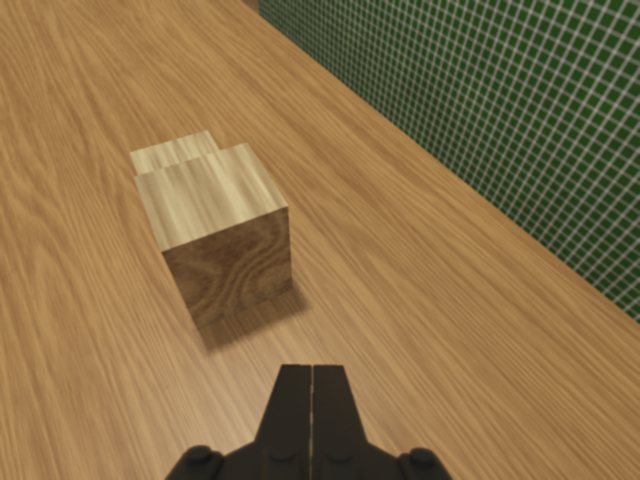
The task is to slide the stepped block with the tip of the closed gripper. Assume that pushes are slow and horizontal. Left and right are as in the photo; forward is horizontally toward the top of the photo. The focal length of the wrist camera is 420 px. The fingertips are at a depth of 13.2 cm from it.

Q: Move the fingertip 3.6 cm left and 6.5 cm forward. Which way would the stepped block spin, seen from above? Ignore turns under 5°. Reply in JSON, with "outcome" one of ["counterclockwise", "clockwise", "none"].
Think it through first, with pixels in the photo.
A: The push goes from (312, 384) to (226, 224).
In the photo, it goes mostly up.
The center of mass is at (212, 223). Projected to the push's height, it's at (199, 176).
The push's line passes through the center of mass.
Pushing up, through the center of mass, slides it with almost no turn.
Answer: {"outcome": "none"}

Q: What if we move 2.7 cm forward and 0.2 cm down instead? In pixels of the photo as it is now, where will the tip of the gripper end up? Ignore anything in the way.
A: (312, 309)

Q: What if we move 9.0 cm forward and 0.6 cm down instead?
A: (314, 192)

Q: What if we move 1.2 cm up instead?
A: (312, 371)

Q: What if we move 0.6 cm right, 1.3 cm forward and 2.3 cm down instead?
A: (327, 371)
